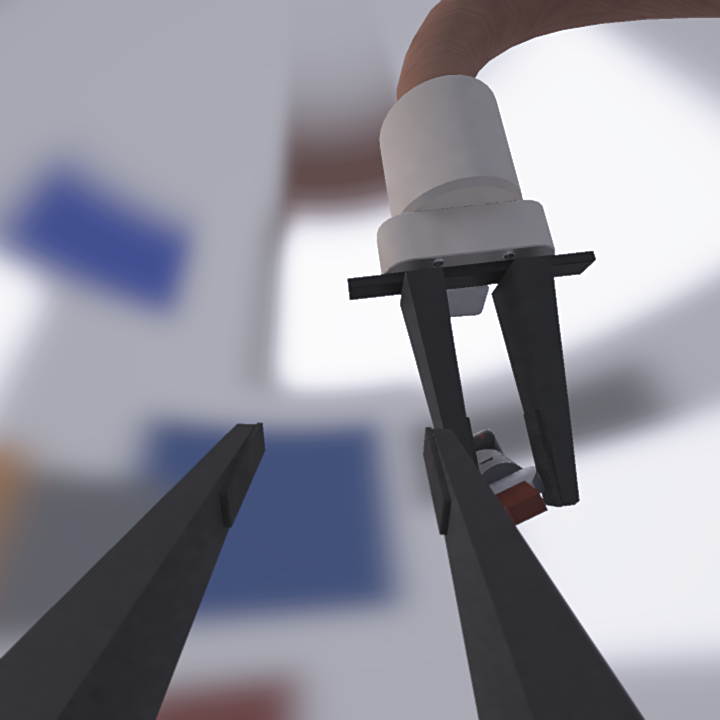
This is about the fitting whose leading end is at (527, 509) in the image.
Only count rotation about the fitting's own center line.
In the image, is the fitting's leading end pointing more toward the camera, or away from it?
Toward
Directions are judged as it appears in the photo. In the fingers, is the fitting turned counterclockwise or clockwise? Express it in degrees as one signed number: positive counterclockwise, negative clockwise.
20
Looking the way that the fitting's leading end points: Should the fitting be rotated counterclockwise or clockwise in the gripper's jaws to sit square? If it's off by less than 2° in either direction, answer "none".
Counterclockwise
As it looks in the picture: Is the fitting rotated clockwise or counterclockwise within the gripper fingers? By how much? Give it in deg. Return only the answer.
Counterclockwise, 20°
